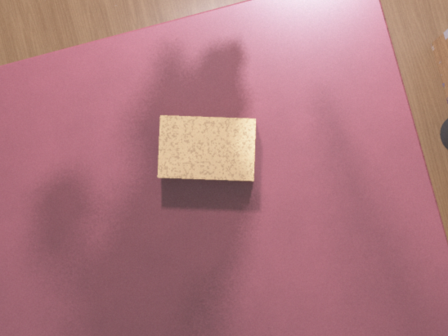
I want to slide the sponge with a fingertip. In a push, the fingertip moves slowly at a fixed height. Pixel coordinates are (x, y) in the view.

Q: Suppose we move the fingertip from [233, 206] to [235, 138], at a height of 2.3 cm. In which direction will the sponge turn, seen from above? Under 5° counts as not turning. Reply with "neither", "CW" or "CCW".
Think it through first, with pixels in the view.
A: In the view, it goes mostly up.
The center of mass is at [207, 148].
The push's line passes right of the center of mass.
Pushing up, right of the center of mass, turns it counterclockwise.
Answer: CCW
